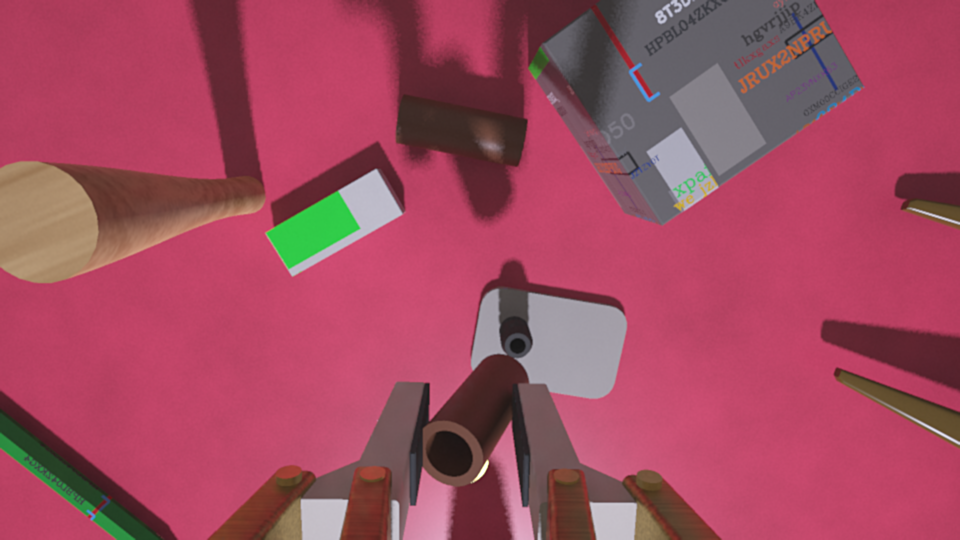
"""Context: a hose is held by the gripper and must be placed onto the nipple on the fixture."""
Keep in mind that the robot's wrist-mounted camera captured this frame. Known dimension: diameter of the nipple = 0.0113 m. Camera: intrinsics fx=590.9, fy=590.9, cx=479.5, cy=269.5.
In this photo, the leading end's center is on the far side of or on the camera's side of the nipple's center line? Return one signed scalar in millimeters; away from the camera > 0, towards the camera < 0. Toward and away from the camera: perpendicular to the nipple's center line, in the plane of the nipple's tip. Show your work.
Leading end at (502, 379), nipple at (517, 345)
Gap along the axis ≈ 27.5 mm
Pushed straight on, it lands at (498, 350)
Its miss has a component of 1.6 px away from the camera
Scale that way ≈ 2.81 px/mm
Offset = 1.6 / 2.81 = 0.6 mm
Final answer: 0.6
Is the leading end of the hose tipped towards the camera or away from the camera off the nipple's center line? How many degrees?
0°
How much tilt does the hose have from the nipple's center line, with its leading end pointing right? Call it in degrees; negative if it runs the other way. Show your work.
Leading end at (502, 379)
30 mm back along its center line: (467, 428)
If it were straight, that would be at (507, 423)
The difference has a component of 40.8 px left
At about 4.03 px/mm, that's 40.8 / 4.03 = 10.1 mm
Its rear end leans asin(10.1 / 30) = 20° that way, so its leading end points right
Final answer: 20
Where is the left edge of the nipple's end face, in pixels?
(504, 348)
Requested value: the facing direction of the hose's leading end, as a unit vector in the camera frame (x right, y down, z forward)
[0.32, -0.23, 0.92]
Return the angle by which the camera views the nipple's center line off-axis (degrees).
18
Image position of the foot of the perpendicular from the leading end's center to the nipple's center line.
(524, 374)
